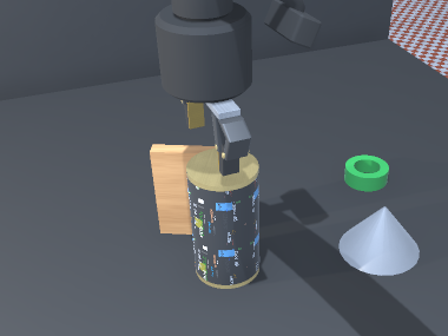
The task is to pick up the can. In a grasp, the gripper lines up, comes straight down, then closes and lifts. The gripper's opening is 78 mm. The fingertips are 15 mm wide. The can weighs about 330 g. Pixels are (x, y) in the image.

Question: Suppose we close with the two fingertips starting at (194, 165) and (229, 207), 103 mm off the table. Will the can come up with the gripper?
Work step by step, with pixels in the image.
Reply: Way in: clear.
The fingers overlap it by 19 mm from their tips.
Width at the pads: 64 mm
Once gripped, the pads press on it about 10° from head-on.
Weight: about 330 g
Center of mass: (225, 219), 11 mm horizontally from the middle of where it's gripped
The pads can hold that.
Answer: Yes
